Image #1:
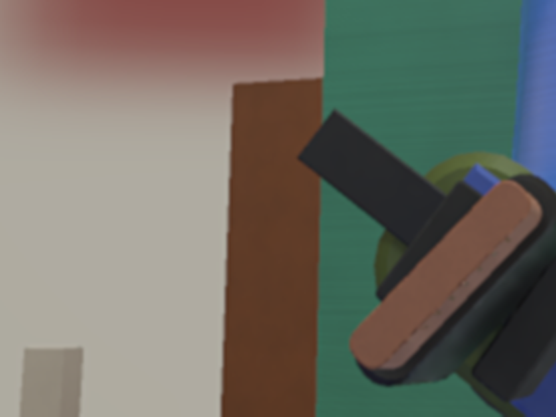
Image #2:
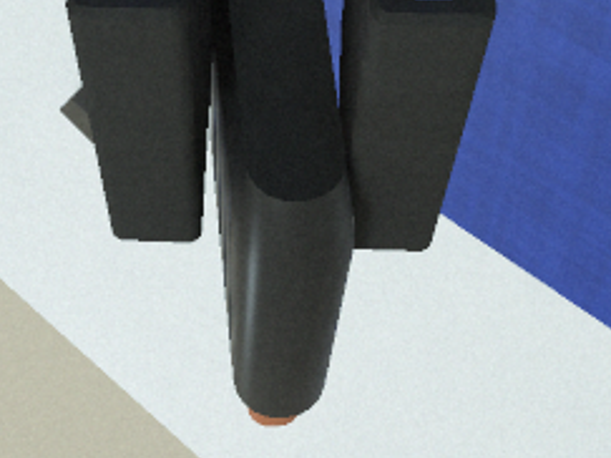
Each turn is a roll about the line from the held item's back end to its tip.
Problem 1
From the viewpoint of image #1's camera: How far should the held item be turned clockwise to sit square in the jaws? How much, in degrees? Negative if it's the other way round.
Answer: -8
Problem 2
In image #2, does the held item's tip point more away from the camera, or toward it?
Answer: Away
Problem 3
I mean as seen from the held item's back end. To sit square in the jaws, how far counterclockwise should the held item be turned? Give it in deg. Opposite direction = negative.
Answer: -8
